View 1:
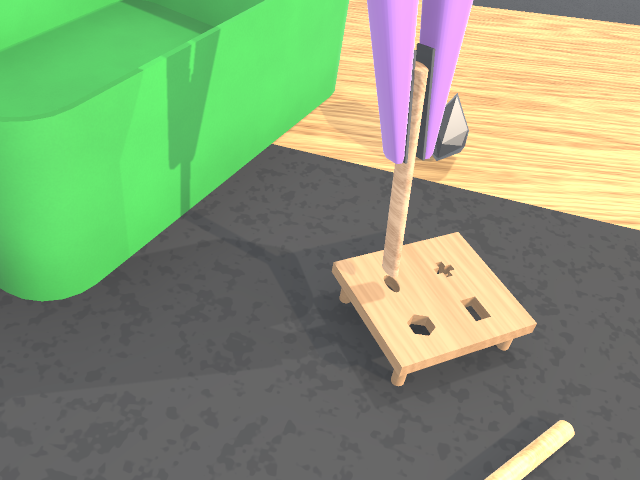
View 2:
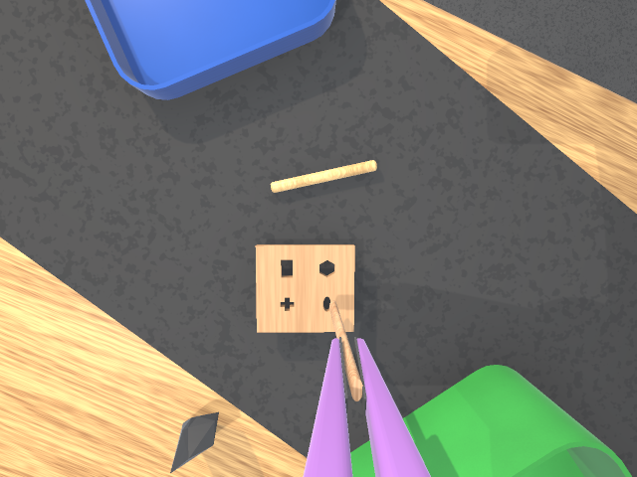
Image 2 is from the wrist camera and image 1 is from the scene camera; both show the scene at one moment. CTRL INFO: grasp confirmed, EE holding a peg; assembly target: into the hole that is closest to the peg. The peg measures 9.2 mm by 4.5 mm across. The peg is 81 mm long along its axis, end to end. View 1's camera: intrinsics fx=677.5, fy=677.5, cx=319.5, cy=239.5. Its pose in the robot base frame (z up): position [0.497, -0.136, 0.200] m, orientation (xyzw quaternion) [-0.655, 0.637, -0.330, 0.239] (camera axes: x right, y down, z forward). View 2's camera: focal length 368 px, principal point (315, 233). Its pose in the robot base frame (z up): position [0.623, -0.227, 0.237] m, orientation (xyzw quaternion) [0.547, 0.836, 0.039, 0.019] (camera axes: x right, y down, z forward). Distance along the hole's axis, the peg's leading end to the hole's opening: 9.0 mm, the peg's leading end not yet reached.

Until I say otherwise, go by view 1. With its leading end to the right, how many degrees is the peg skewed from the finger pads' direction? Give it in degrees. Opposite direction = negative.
4
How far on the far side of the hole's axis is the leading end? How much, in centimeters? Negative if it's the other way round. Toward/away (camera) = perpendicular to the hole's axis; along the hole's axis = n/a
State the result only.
-0.26
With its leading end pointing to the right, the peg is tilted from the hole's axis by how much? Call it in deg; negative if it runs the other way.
6
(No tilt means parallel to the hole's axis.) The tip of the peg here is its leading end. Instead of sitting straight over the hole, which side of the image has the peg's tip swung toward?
Right
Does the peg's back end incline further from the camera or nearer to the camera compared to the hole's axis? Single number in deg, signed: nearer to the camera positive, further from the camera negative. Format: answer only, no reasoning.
-2
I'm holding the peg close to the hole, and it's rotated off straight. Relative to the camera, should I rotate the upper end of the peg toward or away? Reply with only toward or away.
toward
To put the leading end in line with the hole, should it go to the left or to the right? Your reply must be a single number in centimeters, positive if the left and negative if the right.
-0.19
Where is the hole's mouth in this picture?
(391, 283)
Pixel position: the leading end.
(390, 269)
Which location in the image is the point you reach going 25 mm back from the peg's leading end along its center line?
(397, 216)
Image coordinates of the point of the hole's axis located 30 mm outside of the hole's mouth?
(408, 224)
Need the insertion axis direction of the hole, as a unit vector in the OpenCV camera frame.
[-0.13, 0.73, 0.67]
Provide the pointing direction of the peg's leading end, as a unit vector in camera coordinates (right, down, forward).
[-0.04, 0.78, 0.62]
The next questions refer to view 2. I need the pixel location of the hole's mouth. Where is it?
(327, 304)
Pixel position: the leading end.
(333, 307)
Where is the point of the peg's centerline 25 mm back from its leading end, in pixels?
(338, 325)
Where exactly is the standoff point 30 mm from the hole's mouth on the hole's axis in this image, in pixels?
(329, 320)
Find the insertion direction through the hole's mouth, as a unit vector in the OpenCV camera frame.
[-0.01, -0.09, 1.00]
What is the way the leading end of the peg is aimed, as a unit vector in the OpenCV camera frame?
[-0.06, -0.18, 0.98]
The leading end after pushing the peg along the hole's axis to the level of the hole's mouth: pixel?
(332, 303)
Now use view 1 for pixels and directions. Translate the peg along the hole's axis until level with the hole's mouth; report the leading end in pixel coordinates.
(385, 286)
